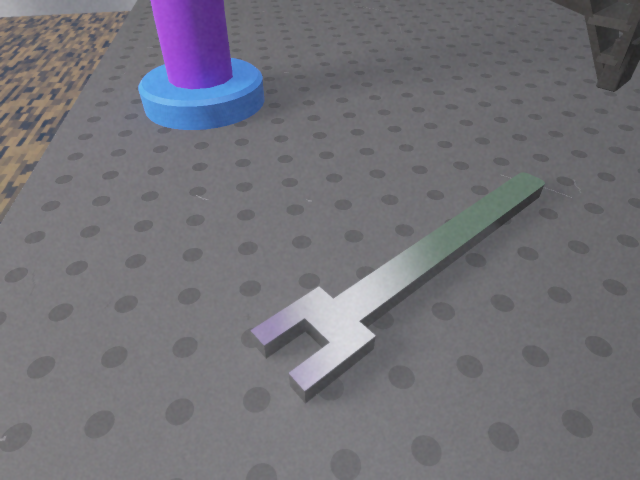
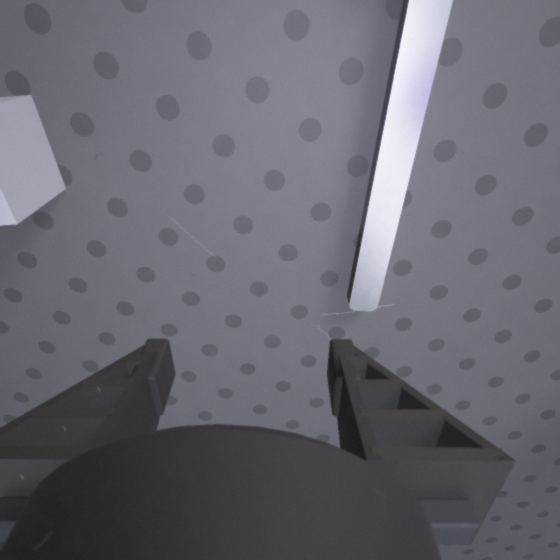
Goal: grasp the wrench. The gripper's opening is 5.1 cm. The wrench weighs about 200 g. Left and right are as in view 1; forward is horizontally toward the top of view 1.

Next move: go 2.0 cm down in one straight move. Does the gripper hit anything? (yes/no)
no
